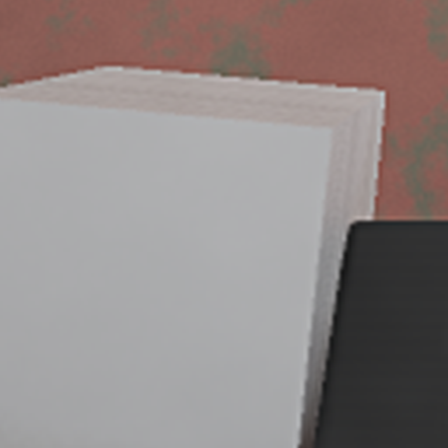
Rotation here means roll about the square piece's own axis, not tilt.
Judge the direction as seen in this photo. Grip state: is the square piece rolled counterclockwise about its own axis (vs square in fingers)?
no

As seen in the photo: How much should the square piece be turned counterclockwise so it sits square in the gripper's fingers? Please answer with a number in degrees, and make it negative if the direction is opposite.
+5.0

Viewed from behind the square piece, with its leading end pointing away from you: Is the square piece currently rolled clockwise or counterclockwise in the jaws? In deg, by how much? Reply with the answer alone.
5.0° clockwise

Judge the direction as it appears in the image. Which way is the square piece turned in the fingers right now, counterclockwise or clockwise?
clockwise
